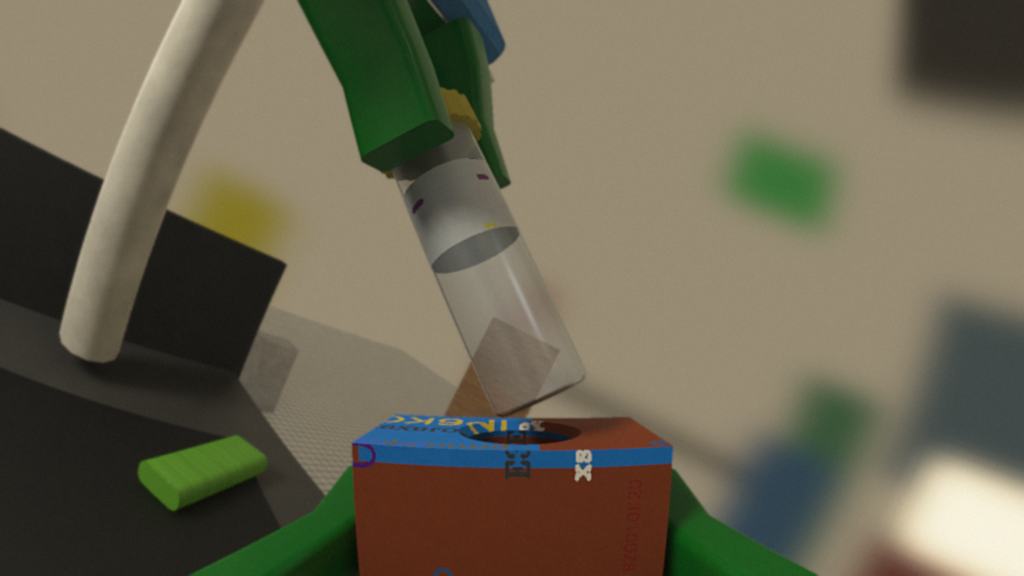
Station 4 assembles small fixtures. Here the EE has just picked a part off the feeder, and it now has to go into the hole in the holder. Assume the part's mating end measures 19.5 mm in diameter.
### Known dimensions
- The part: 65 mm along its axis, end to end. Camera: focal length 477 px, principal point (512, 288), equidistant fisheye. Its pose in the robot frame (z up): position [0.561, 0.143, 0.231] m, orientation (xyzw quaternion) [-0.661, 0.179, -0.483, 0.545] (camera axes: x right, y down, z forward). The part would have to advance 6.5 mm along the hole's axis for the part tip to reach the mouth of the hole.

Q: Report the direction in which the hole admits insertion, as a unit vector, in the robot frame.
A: [0.20, -0.39, -0.90]

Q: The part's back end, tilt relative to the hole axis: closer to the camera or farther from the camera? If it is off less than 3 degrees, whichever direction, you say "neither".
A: Farther

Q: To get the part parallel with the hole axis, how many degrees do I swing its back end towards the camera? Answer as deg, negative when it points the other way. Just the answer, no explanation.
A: 5

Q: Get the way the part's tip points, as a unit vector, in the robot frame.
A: [0.29, -0.72, -0.63]

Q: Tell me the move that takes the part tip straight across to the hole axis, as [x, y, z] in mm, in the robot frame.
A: [-1.9, 3.5, -1.9]

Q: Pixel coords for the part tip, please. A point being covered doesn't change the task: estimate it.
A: (543, 398)

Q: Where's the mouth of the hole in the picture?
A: (519, 431)

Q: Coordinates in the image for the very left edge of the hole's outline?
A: (467, 429)

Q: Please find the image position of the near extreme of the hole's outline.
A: (518, 442)

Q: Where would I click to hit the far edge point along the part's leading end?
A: (543, 396)

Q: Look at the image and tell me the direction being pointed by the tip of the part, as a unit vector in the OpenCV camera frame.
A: [0.41, 0.89, -0.19]

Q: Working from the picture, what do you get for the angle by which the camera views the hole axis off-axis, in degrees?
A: 79

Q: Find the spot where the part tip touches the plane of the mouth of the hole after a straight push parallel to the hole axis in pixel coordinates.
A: (542, 431)

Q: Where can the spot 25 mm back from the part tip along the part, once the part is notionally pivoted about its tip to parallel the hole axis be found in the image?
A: (544, 269)
